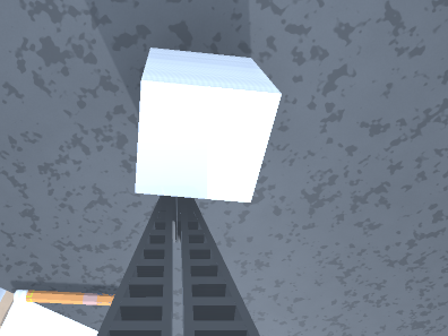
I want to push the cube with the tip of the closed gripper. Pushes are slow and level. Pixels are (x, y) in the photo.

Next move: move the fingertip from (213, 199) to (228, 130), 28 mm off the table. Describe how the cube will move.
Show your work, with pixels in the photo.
In the photo, it goes mostly up.
The center of mass is at (197, 120). Projected to the push's height, it's at (198, 124).
The push's line passes right of the center of mass.
Pushing up, right of the center of mass, turns it counterclockwise.
Answer: It slides, and turns counterclockwise by about 20° (seen from above).
